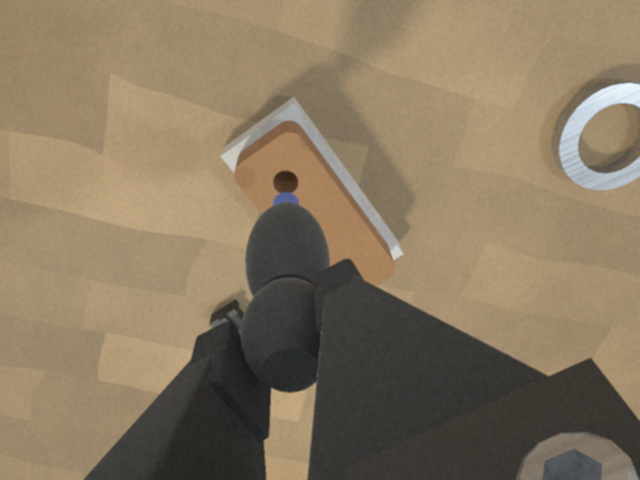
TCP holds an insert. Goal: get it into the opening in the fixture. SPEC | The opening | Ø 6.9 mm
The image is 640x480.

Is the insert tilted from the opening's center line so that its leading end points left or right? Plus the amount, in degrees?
1 degree left
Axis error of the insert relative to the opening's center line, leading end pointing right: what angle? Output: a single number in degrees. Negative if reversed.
-1
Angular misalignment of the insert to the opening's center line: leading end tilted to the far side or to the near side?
Near side
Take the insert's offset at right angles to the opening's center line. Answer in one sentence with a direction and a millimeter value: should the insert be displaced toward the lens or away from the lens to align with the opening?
It should be displaced 0.9 mm away from the lens.
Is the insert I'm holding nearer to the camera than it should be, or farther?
It's nearer than it should be.
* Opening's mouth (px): [285, 182]
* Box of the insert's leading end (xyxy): [272, 191, 299, 215]
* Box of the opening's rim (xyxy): [272, 170, 298, 194]
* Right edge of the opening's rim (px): [298, 182]
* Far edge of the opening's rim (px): [285, 194]
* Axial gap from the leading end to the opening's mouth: 16.1 mm
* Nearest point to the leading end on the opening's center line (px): [285, 207]
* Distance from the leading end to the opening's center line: 0.9 mm
